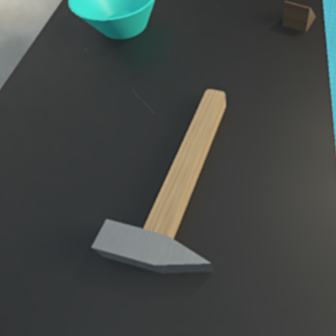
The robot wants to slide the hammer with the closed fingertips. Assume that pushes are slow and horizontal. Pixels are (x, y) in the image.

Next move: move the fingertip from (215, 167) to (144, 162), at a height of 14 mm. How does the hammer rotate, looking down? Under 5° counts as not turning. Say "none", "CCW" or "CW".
CCW
